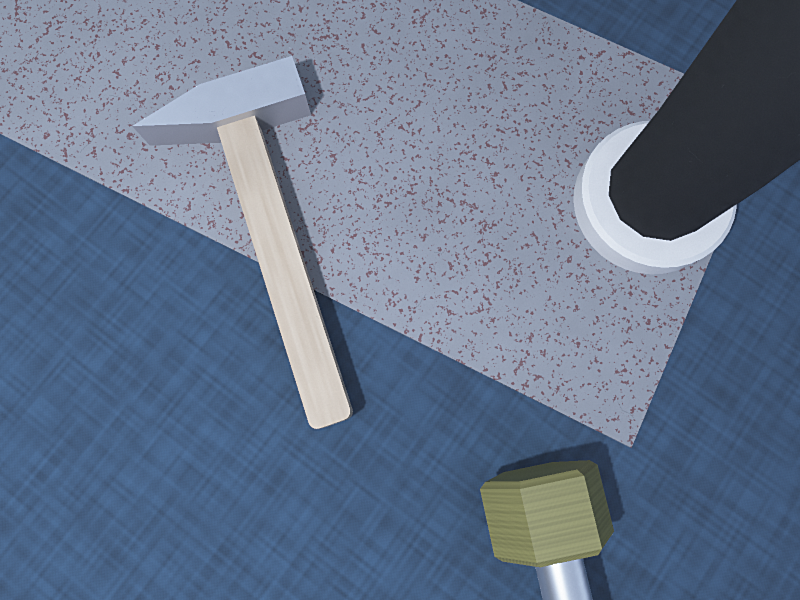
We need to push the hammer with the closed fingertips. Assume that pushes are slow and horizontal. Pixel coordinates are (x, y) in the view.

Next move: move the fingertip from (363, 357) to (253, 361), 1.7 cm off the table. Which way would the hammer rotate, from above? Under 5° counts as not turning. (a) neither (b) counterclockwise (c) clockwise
c
